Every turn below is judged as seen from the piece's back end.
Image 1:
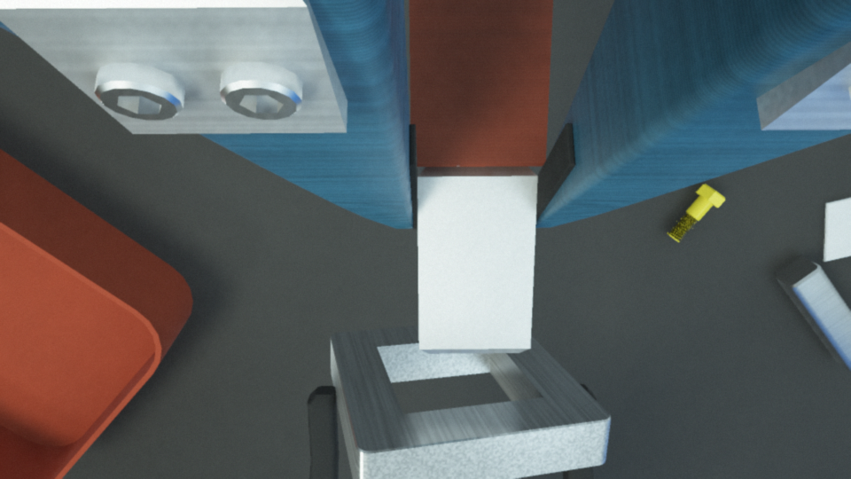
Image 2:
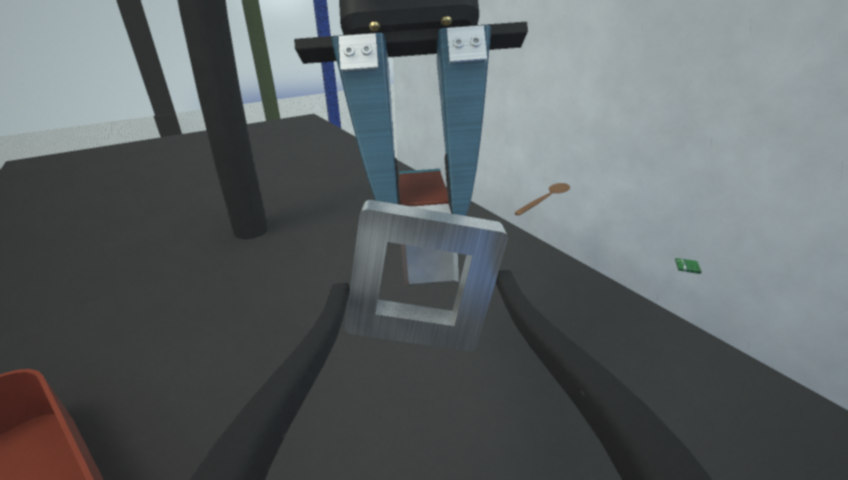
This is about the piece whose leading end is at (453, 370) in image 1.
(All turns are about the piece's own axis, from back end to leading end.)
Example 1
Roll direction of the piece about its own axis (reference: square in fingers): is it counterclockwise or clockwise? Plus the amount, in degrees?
14 degrees clockwise
